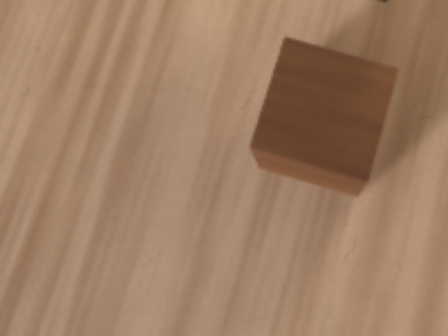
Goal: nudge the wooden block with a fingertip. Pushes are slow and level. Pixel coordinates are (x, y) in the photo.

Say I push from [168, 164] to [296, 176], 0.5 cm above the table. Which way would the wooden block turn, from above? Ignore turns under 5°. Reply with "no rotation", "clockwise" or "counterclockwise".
counterclockwise
